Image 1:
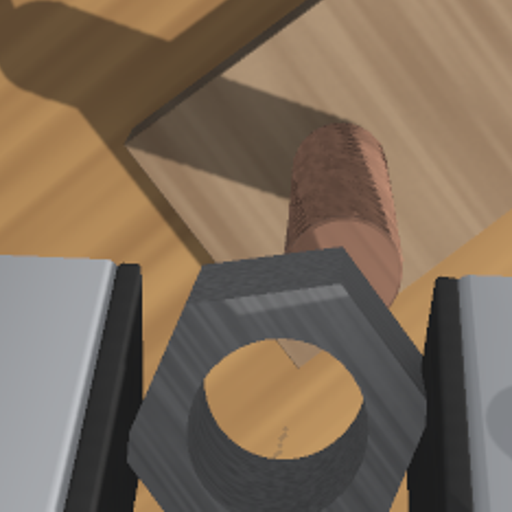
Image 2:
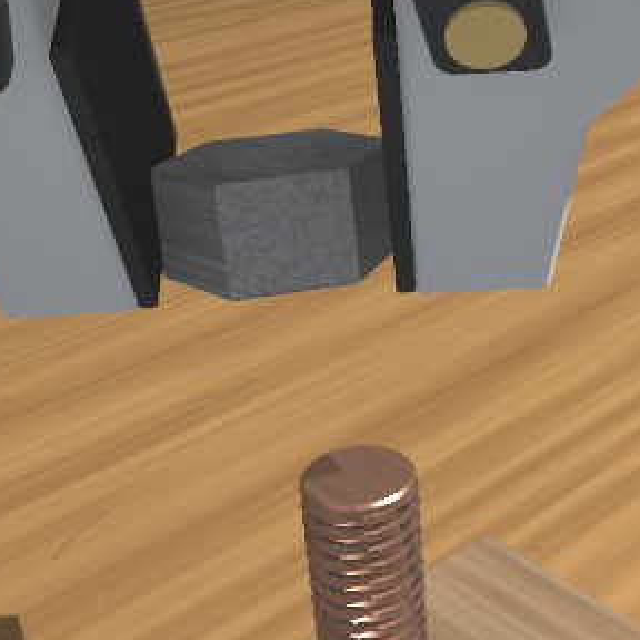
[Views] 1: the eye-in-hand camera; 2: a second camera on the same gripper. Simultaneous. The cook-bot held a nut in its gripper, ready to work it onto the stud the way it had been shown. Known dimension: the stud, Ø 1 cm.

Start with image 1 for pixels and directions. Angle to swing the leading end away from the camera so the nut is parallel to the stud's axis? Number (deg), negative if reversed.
-6

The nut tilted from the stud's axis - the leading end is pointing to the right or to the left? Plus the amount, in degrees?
2 deg right

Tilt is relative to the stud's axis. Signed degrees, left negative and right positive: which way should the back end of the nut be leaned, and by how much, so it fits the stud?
+2°

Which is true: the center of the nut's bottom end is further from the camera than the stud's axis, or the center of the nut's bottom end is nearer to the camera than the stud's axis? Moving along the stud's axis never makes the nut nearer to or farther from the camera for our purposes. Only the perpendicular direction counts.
nearer

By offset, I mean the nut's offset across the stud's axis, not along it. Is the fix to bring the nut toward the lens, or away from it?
Away from the lens, 1 mm.

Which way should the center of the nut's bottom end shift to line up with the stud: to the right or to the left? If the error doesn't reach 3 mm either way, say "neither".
right

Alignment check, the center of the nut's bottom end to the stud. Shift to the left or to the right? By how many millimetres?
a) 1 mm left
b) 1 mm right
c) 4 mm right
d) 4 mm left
c
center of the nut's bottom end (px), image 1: x=286, y=376
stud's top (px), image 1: x=343, y=275
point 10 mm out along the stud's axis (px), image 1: x=345, y=330
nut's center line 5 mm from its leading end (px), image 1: x=281, y=406
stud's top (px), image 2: x=358, y=474
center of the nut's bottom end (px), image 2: x=286, y=262
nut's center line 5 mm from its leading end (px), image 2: x=278, y=199
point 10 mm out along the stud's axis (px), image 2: x=348, y=366
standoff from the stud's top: 19 mm
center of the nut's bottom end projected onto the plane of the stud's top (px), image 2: x=309, y=472
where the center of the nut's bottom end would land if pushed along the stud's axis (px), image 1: x=293, y=264
